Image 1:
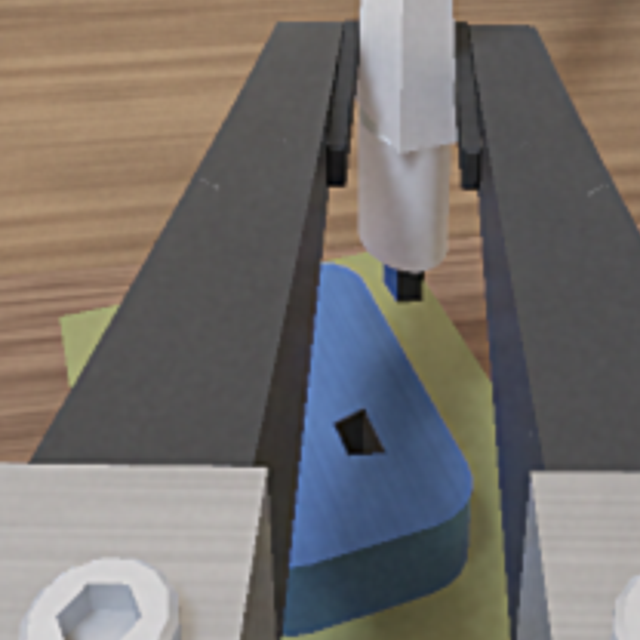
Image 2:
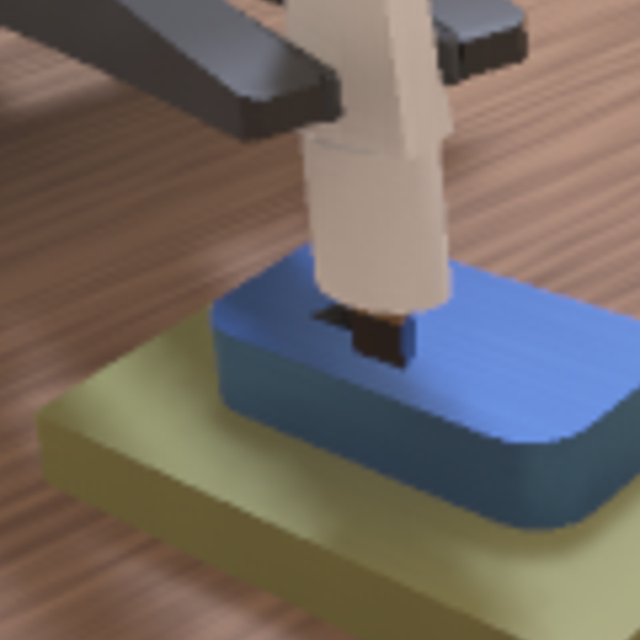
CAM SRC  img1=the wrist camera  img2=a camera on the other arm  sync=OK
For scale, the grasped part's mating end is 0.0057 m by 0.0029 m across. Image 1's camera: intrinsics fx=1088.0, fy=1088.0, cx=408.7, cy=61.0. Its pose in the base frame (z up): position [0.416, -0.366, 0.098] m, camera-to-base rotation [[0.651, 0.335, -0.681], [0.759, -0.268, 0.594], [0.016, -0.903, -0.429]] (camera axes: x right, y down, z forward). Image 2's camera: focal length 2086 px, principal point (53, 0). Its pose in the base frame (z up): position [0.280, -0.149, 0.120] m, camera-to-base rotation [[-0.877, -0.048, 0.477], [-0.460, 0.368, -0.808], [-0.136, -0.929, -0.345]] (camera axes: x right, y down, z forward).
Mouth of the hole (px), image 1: (357, 434)
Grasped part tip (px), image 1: (401, 290)
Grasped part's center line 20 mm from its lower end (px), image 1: (403, 134)
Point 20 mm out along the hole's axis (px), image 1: (356, 271)
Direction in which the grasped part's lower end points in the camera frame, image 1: [-0.02, 0.90, 0.43]
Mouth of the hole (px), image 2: (344, 317)
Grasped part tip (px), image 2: (389, 355)
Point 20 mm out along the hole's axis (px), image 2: (326, 131)
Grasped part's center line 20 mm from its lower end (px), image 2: (370, 152)
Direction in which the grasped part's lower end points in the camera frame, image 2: [0.14, 0.93, 0.34]
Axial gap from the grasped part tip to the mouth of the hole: 5 mm
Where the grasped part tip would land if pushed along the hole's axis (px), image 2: (393, 407)
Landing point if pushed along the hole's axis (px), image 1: (400, 328)
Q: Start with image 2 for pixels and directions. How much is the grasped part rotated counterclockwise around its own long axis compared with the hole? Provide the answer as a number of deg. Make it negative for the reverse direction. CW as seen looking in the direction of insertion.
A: 1.9
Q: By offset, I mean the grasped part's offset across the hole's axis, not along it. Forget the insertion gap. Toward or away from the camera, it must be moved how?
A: Away from the camera
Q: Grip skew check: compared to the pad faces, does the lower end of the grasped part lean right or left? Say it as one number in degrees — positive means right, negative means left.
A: 0.0
